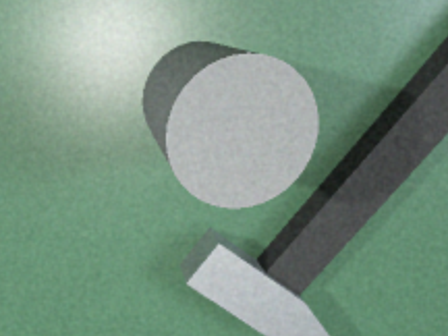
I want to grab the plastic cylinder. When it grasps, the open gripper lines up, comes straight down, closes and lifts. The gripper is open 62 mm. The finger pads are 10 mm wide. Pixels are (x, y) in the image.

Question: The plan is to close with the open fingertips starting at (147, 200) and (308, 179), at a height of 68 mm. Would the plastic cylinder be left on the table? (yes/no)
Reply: yes
